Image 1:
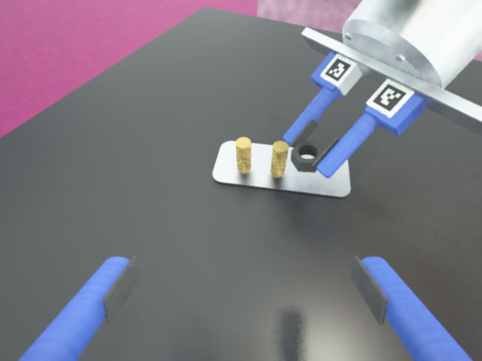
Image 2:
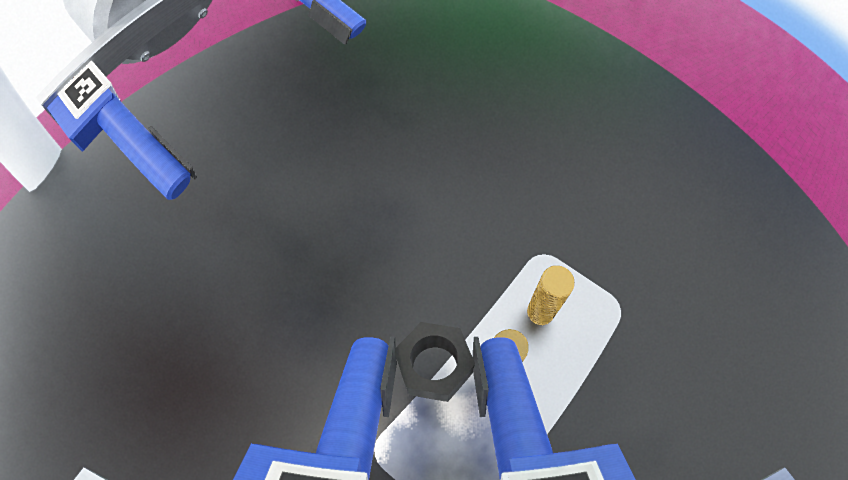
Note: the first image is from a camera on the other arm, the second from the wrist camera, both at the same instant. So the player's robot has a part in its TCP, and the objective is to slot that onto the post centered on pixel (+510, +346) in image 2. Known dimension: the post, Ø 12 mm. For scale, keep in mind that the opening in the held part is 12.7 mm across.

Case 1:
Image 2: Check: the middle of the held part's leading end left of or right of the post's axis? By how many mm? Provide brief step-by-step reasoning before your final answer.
Lower end at (434, 367), post at (510, 346)
Gap along the axis ≈ 1.1 mm
Pushed straight on, it lands at (435, 368)
Its miss has a component of 75.9 px left
Scale that way ≈ 3.38 px/mm
Offset = 75.9 / 3.38 = 22.5 mm
Answer: left, 22.5 mm
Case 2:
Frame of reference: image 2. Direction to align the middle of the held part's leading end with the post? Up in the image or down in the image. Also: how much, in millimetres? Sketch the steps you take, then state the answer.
Lower end at (434, 367), post at (510, 346)
Gap along the axis ≈ 1.1 mm
Pushed straight on, it lands at (435, 368)
Its miss has a component of 18.8 px down in the image
Scale that way ≈ 3.24 px/mm
Offset = 18.8 / 3.24 = 5.8 mm
Answer: up, 5.8 mm
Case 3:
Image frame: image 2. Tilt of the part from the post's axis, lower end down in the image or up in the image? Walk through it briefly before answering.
Lower end at (434, 367)
10 mm back along its center line: (434, 357)
If it were straight, that would be at (432, 360)
The difference has a component of 3.2 px up in the image
At about 3.6 px/mm, that's 3.2 / 3.6 = 0.9 mm
Its upper end leans asin(0.9 / 10) = 5° that way, so its lower end points down in the image
Answer: down
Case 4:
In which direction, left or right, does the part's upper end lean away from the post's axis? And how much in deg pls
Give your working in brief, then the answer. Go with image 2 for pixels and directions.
Lower end at (434, 367)
10 mm back along its center line: (434, 357)
If it were straight, that would be at (432, 360)
The difference has a component of 1.6 px right
At about 3.75 px/mm, that's 1.6 / 3.75 = 0.4 mm
Its upper end leans asin(0.4 / 10) = 2° that way, so its lower end points left
Answer: right, 2°
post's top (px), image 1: (280, 146)
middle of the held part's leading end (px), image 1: (306, 161)
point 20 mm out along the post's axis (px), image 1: (283, 125)
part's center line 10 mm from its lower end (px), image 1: (308, 151)
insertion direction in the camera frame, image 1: [0.02, 0.61, 0.79]
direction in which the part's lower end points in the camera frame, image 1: [0.11, 0.60, 0.79]
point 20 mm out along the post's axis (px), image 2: (520, 327)
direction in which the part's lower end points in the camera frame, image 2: [0.02, 0.60, 0.80]
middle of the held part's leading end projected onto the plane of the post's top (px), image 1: (306, 162)
